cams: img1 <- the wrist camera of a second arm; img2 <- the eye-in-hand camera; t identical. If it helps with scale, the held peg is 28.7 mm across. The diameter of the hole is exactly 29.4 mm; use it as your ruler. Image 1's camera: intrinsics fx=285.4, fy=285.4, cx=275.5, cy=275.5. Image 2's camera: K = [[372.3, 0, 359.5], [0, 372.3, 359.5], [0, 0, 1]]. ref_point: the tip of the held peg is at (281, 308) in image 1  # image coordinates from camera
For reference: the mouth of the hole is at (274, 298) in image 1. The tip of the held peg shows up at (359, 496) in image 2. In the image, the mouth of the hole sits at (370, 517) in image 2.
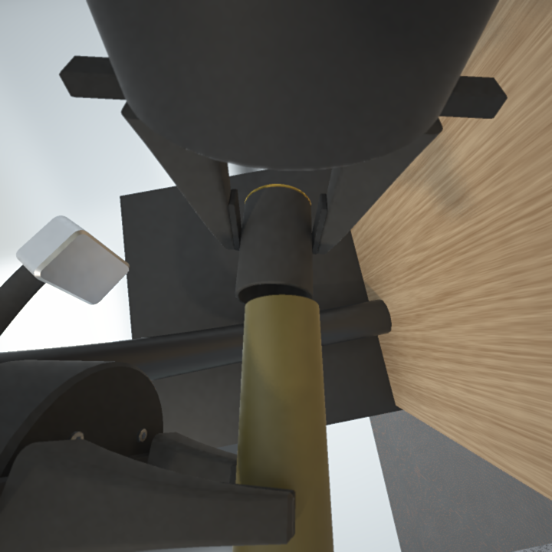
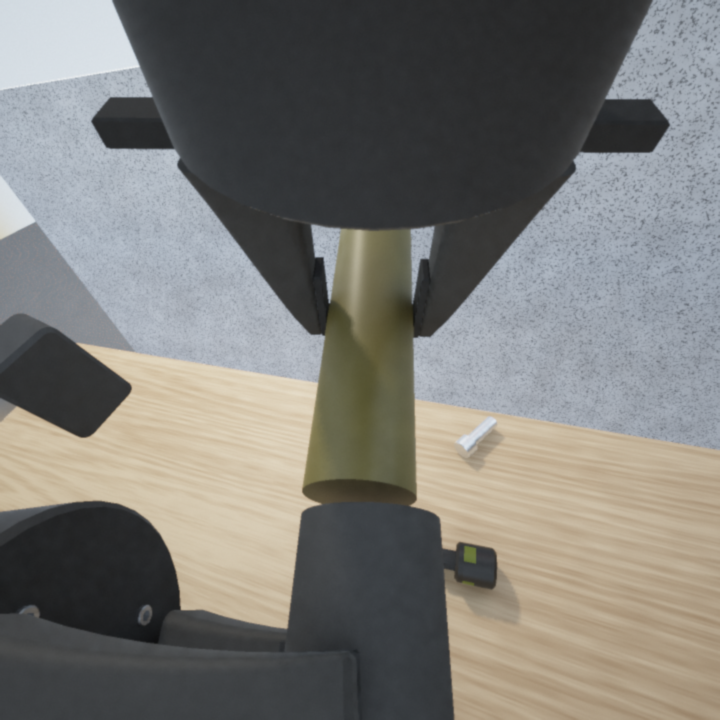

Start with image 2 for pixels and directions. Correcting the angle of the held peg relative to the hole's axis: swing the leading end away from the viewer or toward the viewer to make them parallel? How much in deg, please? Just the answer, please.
2° away
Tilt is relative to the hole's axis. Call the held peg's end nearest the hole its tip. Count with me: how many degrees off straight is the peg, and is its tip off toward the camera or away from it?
2 degrees, toward the camera.
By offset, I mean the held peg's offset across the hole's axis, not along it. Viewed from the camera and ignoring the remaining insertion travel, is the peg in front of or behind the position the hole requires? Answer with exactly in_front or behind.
behind
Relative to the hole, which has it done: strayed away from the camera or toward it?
away
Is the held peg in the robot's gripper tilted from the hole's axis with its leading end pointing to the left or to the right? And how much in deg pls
1° left
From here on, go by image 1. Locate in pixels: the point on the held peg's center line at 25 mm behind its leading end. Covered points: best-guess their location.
(282, 375)
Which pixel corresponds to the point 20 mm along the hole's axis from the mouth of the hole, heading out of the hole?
(271, 347)
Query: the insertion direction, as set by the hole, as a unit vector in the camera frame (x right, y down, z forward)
[0.04, -0.90, 0.44]
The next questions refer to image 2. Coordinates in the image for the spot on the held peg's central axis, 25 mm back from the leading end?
(364, 407)
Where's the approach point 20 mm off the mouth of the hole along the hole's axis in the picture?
(372, 435)
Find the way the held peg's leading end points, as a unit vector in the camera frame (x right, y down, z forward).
[-0.06, 0.82, -0.57]
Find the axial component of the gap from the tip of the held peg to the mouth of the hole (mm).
5.4
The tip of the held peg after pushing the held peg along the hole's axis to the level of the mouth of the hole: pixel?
(358, 519)
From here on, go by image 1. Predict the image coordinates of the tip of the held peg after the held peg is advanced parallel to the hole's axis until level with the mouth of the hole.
(282, 295)
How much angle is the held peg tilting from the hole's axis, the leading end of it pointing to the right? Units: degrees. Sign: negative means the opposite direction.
-2
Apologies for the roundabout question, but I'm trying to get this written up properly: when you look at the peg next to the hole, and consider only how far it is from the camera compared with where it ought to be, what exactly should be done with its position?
Move it farther from the camera
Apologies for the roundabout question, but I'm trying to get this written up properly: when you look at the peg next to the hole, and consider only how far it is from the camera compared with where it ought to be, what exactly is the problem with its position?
It's too close to the camera
